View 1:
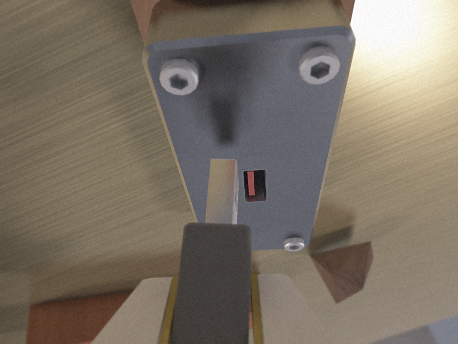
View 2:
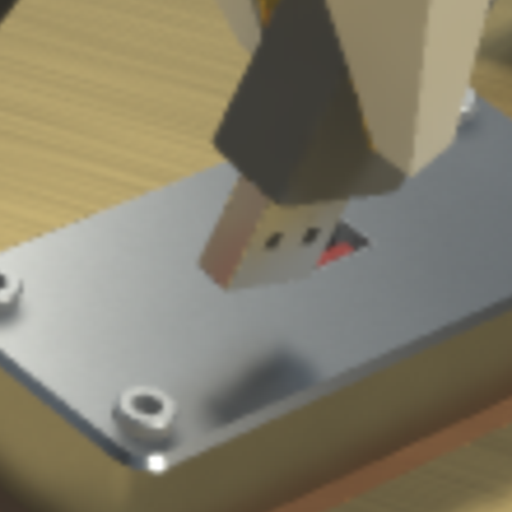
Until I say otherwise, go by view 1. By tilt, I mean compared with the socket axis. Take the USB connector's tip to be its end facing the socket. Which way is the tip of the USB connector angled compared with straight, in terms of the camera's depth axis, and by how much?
Toward the camera, 13°

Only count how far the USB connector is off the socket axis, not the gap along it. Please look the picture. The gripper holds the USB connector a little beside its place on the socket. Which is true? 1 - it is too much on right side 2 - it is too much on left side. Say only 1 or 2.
2

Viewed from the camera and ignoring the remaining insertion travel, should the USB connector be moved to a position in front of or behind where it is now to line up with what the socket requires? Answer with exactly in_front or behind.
behind

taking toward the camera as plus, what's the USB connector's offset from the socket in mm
+14.7 mm

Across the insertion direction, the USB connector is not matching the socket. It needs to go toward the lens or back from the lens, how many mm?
Back from the lens, 14.7 mm.

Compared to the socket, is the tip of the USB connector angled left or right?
Right.
